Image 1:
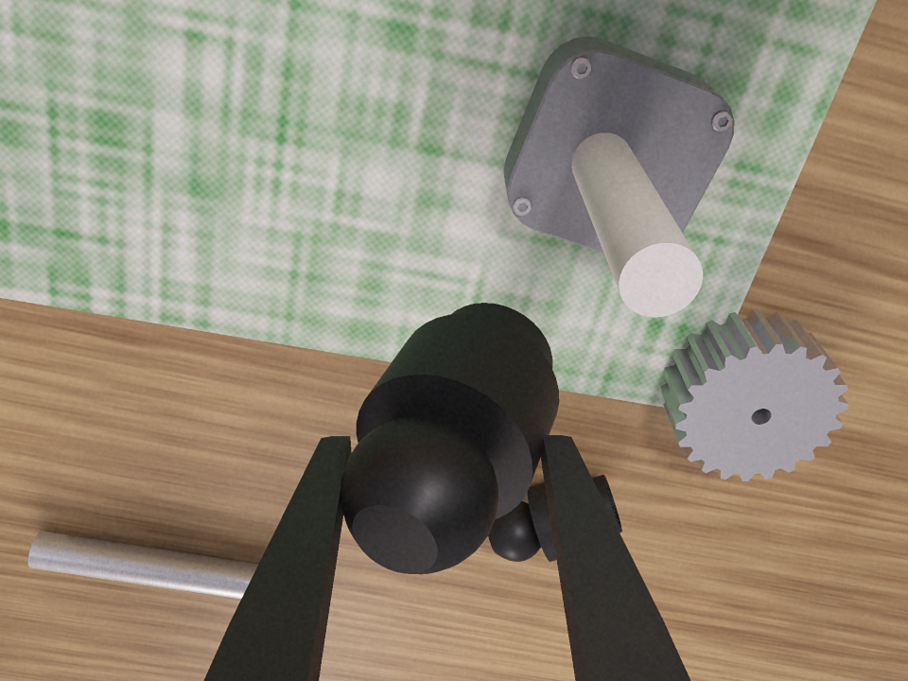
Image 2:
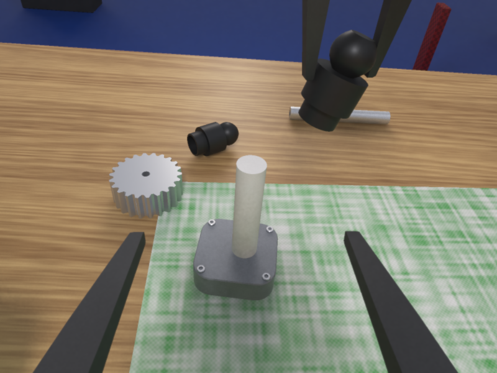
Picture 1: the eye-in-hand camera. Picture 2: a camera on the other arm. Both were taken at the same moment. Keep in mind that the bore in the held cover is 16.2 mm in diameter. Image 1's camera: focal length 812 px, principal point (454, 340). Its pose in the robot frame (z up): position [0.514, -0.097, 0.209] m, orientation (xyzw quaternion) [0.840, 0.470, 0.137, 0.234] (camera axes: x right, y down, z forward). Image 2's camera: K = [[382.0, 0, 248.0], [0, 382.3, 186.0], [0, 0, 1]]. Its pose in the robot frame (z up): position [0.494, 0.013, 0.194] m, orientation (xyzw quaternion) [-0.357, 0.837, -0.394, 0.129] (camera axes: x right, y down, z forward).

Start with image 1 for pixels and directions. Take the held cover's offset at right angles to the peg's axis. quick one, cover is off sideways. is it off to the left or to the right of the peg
to the left
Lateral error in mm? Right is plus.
-30 mm
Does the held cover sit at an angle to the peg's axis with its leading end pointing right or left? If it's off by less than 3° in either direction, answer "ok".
right
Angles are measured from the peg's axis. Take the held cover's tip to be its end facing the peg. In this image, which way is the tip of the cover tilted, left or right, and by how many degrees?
Right, 19 degrees
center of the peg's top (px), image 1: (660, 281)
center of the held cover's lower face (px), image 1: (494, 354)
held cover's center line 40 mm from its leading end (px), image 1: (399, 530)
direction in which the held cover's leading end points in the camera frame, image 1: [0.32, -0.51, 0.80]
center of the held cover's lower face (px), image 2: (316, 120)
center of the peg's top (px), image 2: (251, 164)
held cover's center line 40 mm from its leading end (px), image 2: (360, 39)
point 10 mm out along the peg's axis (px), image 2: (253, 147)
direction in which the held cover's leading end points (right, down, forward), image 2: [-0.38, 0.76, 0.53]
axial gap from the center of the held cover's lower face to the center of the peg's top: 21 mm
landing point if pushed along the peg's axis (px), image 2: (308, 155)
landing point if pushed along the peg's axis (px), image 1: (488, 293)
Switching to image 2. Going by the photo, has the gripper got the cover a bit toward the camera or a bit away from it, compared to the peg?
A bit away from the camera, 14 mm.
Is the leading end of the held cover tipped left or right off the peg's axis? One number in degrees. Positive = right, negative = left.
-17
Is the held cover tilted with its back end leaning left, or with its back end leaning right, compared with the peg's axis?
right
